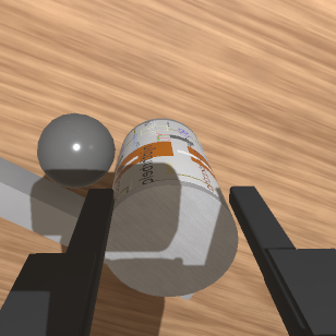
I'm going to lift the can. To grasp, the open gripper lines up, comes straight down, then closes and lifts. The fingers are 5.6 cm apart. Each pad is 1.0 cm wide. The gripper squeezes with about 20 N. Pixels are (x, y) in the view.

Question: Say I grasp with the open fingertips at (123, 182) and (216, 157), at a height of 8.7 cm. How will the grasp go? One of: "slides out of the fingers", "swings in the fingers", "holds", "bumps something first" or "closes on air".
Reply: bumps something first
